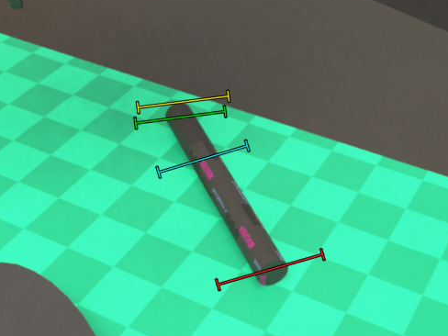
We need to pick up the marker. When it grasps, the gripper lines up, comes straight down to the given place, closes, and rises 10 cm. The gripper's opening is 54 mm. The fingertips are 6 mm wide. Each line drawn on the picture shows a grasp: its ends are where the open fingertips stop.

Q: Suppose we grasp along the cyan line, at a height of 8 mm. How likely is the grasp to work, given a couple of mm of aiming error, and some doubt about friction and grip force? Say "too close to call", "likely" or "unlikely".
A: likely
